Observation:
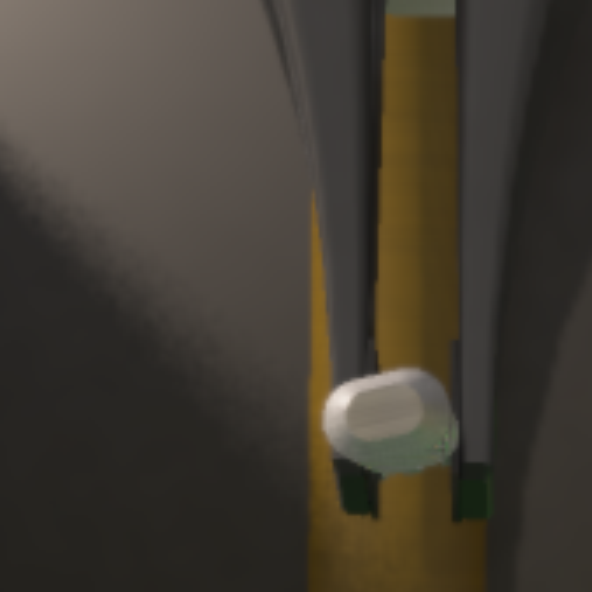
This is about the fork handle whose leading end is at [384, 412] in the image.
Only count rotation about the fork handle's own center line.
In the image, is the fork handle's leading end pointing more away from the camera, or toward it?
toward
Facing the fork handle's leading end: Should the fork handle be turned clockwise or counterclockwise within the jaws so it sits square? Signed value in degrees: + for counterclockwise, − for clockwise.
-14
